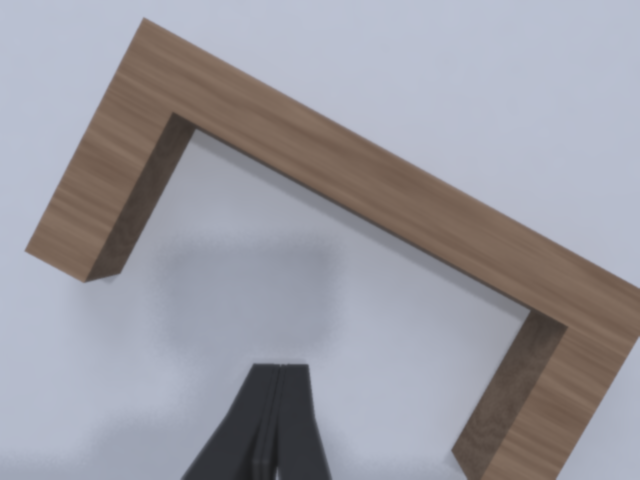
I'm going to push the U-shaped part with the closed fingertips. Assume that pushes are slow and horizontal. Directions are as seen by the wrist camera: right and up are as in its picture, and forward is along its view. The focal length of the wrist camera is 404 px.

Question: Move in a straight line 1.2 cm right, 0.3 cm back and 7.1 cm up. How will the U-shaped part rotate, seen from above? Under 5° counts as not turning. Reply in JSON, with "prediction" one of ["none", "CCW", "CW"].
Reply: {"prediction": "CW"}
